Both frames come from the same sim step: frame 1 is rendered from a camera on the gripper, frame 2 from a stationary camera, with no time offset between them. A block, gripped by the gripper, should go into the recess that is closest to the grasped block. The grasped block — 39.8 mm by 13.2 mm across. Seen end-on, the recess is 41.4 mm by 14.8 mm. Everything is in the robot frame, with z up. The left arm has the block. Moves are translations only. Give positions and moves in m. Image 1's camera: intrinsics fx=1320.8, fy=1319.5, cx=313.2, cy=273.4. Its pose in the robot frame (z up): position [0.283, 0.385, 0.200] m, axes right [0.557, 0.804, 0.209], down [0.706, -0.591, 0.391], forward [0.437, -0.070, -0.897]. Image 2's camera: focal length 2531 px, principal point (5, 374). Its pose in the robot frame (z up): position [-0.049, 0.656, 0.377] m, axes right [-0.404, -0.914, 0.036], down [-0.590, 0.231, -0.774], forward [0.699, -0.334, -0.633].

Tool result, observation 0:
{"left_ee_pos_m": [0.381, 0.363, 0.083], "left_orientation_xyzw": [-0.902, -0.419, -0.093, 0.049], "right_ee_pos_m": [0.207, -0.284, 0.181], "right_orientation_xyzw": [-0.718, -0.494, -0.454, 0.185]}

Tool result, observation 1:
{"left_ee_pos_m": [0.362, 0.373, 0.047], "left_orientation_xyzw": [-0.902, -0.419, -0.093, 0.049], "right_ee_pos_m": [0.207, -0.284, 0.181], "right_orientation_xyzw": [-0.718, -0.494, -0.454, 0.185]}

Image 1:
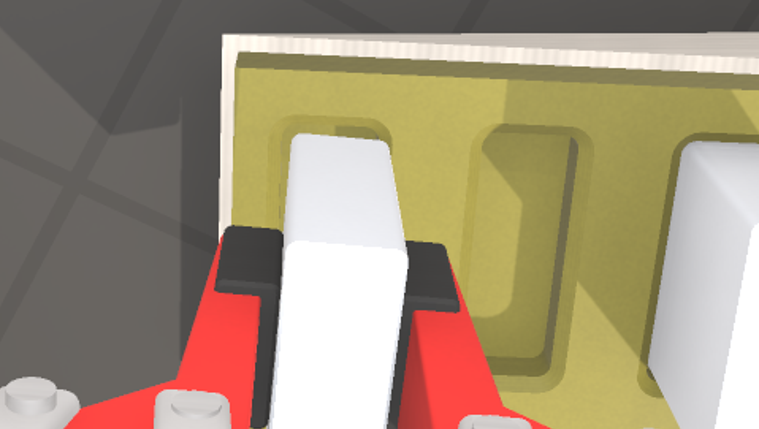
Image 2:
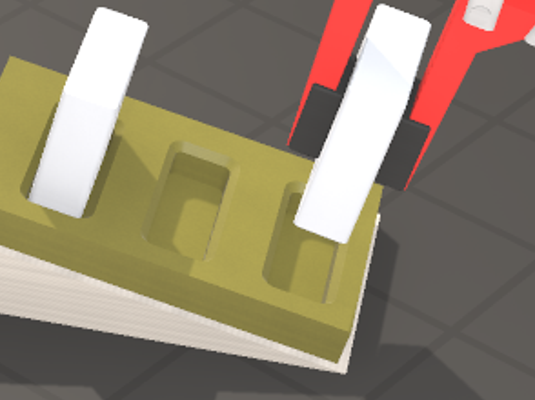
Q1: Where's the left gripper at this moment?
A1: [0.362, 0.373, 0.047]
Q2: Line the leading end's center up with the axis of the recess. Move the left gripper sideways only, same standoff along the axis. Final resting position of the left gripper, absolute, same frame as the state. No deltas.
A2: [0.367, 0.369, 0.047]
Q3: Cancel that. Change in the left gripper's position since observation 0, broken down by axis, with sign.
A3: [-0.019, 0.010, -0.036]
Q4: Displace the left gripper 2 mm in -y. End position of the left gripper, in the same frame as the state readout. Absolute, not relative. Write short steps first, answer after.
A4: Now at [0.362, 0.373, 0.047]
Move by [0.000, -0.002, 0.000]
x: 0.362 + 0.000 = 0.362
y: 0.373 - 0.002 = 0.371
z: 0.047 + 0.000 = 0.047
Final answer: [0.362, 0.371, 0.047]
